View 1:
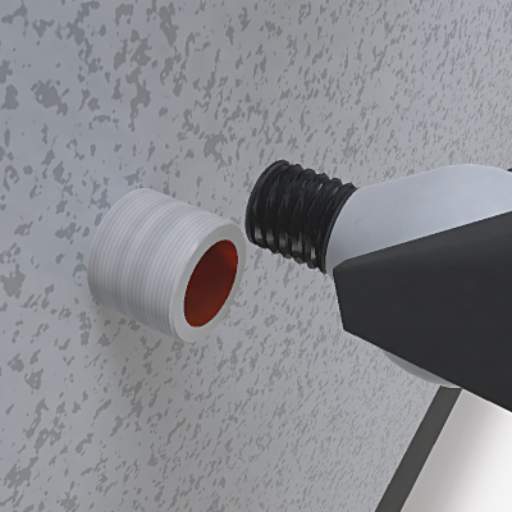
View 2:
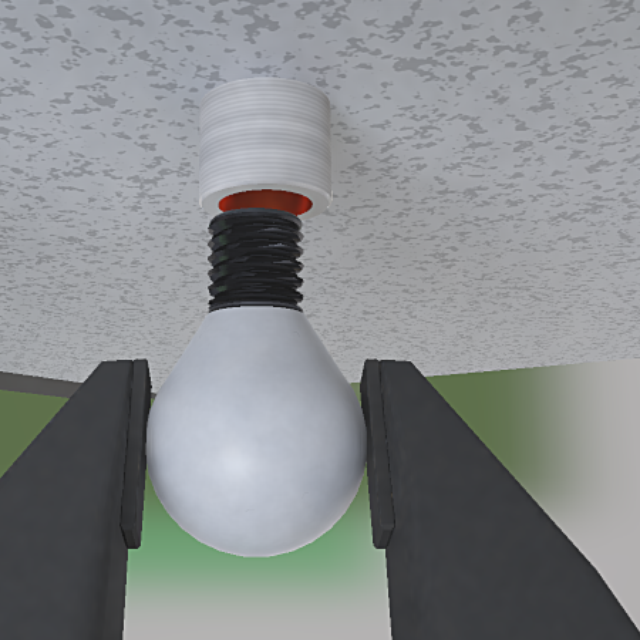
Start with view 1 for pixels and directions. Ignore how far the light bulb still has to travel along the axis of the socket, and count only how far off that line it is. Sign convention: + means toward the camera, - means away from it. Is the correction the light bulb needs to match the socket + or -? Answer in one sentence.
The correction is -.
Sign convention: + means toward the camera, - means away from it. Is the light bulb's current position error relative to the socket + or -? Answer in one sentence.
The error is +.
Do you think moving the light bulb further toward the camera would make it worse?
Yes
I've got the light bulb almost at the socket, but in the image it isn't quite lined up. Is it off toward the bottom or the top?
top
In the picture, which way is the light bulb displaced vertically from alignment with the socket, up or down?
Up
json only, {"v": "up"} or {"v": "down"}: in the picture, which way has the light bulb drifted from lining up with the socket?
{"v": "up"}
